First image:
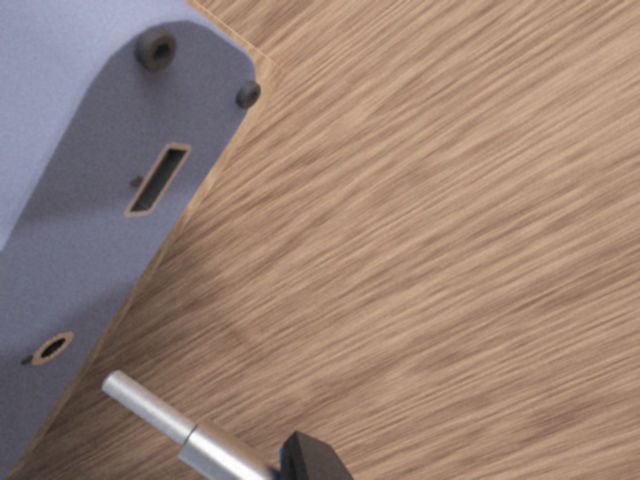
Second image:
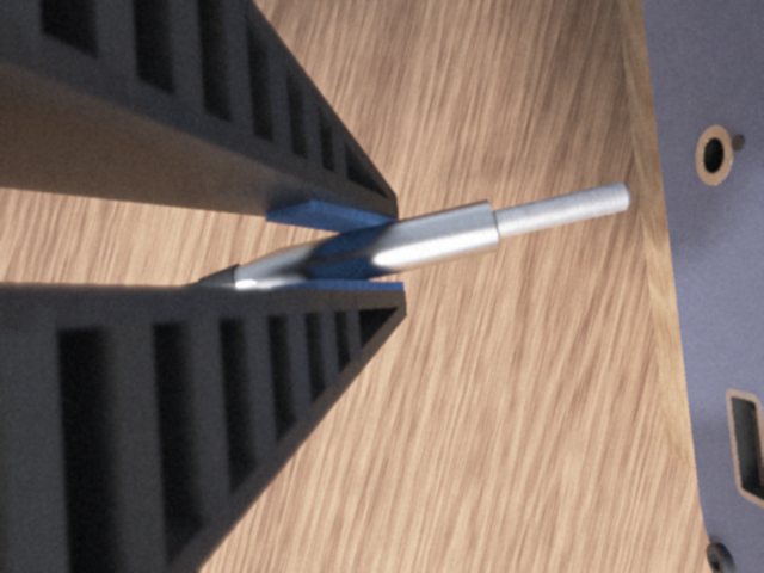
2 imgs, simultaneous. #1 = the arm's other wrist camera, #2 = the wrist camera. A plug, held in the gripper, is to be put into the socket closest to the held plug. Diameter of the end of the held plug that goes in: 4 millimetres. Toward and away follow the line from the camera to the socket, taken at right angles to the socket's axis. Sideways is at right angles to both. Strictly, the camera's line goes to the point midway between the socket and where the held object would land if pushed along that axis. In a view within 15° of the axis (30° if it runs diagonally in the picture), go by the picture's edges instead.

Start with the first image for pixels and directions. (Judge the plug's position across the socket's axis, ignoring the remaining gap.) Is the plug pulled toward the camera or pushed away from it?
pulled
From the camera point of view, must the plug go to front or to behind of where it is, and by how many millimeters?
To behind, 3.3 mm
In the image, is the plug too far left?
No
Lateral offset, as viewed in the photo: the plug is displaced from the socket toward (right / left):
Right
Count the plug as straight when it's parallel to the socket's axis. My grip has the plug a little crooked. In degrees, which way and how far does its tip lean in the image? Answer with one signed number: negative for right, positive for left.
8°
